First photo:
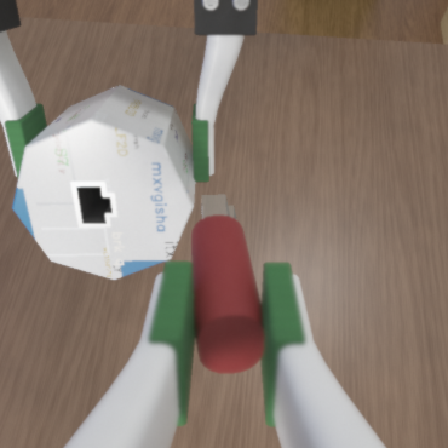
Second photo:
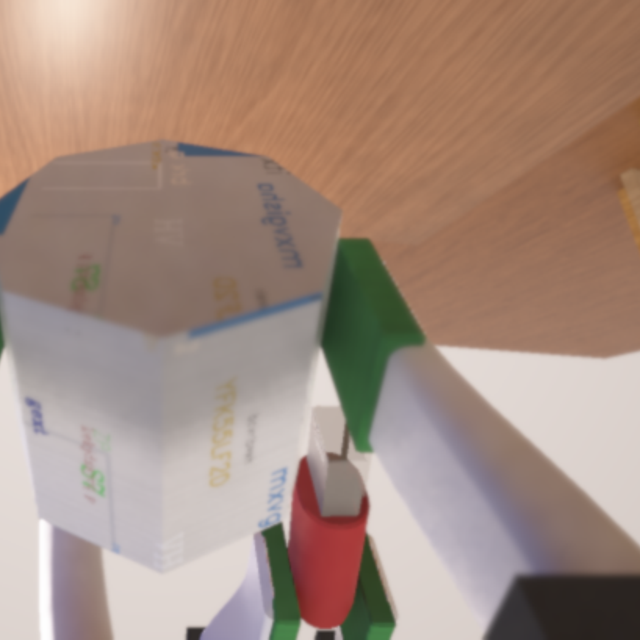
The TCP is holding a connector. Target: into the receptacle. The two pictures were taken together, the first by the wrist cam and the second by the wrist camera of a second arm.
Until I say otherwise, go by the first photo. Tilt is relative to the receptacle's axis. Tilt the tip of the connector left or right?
Right
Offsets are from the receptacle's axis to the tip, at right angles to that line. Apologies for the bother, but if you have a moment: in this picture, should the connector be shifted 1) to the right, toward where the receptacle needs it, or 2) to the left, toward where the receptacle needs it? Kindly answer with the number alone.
2
